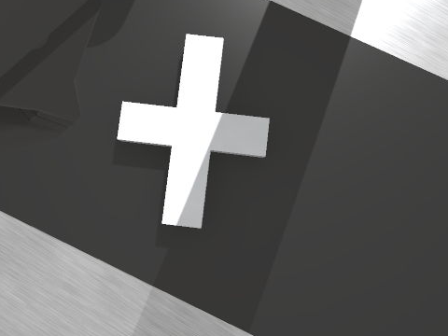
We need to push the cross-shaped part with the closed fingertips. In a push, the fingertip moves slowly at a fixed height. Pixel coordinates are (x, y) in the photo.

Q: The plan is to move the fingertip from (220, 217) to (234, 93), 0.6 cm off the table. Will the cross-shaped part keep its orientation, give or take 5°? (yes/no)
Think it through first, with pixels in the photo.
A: In the photo, it goes mostly up.
The center of mass is at (194, 130).
The push's line passes right of the center of mass.
Pushing up, right of the center of mass, turns it counterclockwise.
Answer: no
